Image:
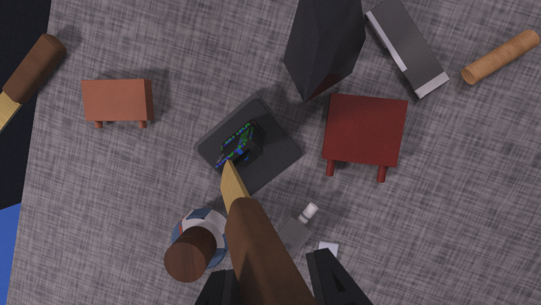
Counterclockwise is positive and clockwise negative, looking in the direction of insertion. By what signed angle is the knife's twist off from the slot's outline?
+34°
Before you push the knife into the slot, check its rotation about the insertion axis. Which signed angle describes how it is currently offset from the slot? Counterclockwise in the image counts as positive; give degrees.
+34°
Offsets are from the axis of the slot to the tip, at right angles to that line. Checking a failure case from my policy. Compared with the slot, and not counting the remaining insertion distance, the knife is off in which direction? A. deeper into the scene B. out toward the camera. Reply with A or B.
A
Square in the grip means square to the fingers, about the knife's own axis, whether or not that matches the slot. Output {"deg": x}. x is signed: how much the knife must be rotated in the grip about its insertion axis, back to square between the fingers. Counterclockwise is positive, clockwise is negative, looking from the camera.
{"deg": 30}
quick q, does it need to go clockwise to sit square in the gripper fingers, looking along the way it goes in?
no
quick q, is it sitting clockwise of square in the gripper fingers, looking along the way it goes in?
yes
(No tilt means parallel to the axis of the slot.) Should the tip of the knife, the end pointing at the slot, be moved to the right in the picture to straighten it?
Yes
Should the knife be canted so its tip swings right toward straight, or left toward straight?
Right
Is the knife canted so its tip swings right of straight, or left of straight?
Left
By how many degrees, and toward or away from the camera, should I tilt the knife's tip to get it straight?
9 degrees, toward the camera.
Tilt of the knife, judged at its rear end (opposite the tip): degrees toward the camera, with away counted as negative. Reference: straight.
9°
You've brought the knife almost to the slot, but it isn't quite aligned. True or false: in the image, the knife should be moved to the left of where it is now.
False
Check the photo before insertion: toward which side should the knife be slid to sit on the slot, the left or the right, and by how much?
The right, 6.7 mm
